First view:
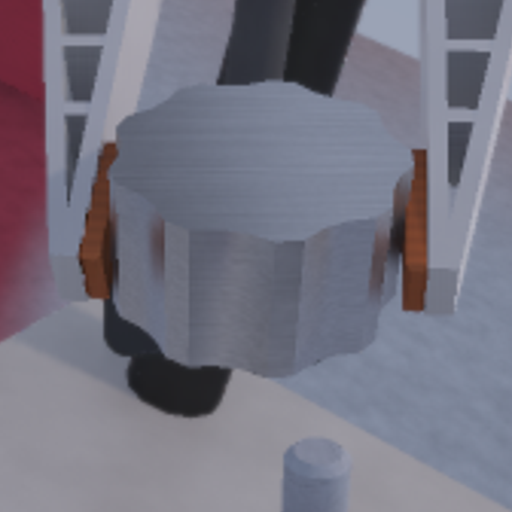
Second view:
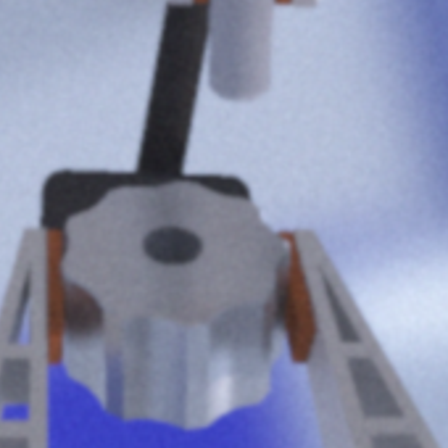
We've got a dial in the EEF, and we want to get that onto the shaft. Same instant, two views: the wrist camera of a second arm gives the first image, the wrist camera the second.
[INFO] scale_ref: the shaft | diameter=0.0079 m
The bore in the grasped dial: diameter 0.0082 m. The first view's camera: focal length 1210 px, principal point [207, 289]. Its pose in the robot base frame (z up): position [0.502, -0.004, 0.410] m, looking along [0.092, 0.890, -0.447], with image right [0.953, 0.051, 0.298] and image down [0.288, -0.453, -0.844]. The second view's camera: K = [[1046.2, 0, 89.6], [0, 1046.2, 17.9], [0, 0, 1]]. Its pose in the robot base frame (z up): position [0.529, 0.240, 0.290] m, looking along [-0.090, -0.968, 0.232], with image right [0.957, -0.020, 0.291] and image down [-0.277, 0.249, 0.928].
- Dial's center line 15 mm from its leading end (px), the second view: [171, 333]
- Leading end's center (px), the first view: [253, 285]
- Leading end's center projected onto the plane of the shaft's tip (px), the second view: [175, 95]
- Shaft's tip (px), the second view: [238, 94]
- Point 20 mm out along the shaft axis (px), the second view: [233, 238]
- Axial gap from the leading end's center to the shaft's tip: 20.9 mm
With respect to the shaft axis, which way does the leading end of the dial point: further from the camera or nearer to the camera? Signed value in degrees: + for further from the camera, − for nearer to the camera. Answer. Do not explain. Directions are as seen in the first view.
11
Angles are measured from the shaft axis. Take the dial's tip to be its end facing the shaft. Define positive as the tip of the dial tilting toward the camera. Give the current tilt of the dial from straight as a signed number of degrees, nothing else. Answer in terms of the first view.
-11
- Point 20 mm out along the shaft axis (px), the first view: [327, 297]
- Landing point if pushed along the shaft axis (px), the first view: [248, 446]
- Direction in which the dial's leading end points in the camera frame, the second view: [-0.02, -0.90, -0.43]
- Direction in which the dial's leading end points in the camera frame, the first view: [-0.02, 0.79, 0.61]
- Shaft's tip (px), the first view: [318, 450]
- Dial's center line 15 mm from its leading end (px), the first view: [259, 168]
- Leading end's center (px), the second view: [172, 245]
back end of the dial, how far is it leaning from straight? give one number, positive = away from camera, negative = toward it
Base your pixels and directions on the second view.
+11°
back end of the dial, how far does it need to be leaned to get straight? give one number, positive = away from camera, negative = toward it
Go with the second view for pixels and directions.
-11°
